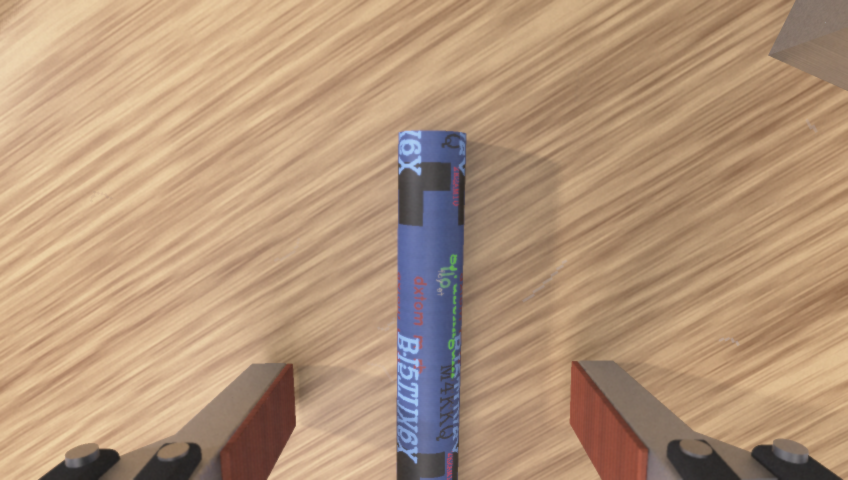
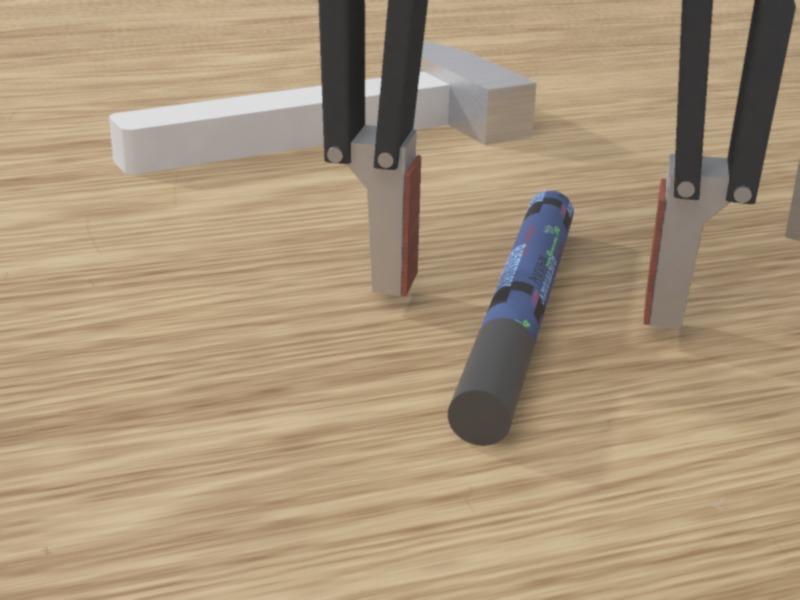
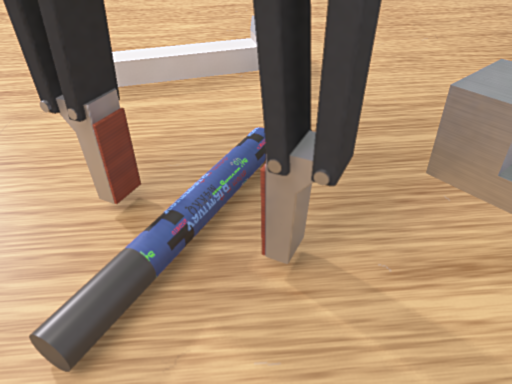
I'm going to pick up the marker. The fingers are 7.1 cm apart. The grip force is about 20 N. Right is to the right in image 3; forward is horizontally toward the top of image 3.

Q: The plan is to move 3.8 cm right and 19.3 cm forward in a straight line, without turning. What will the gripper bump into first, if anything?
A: The hammer
